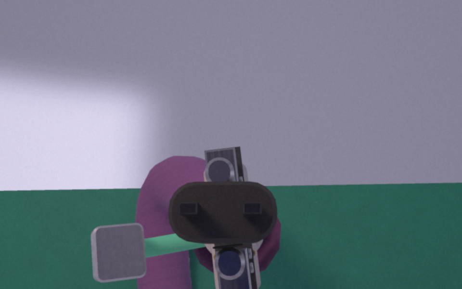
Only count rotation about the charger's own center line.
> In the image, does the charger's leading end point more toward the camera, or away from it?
Toward

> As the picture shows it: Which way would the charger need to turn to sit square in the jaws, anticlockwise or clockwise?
Anticlockwise

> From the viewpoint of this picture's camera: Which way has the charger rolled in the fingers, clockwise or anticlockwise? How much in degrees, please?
Clockwise, 7 degrees
